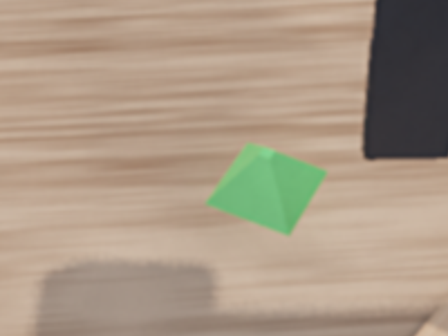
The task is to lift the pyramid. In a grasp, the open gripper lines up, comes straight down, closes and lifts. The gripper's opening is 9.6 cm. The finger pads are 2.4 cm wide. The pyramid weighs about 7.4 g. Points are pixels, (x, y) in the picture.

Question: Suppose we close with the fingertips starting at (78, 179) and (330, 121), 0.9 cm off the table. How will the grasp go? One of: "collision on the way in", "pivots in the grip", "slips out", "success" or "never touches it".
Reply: slips out
